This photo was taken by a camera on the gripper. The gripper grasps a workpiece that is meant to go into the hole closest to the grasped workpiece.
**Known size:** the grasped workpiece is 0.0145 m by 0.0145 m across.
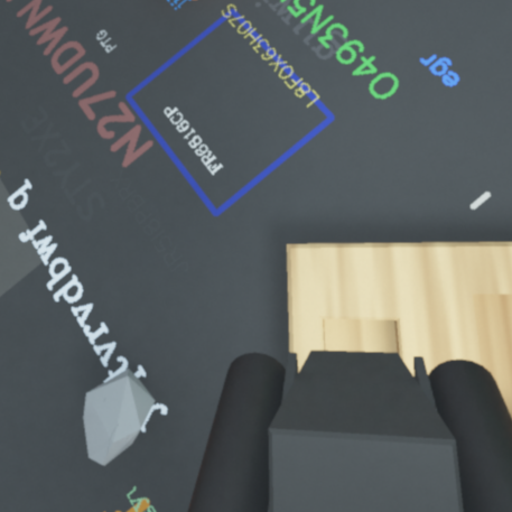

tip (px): [356, 397]
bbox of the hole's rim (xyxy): [322, 319, 403, 402]
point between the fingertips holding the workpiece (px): [357, 416]

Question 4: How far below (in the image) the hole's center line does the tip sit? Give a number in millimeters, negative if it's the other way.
0.3

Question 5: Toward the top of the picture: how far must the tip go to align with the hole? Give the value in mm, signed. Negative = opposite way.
0.3

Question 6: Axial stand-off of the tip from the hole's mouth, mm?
Can't tell exactly from nearly end-on: about 39 to 54 mm. A side view would settle it.
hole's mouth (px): [361, 359]
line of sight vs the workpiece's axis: 11°
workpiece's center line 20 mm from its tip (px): [358, 429]
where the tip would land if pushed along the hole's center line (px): [354, 360]
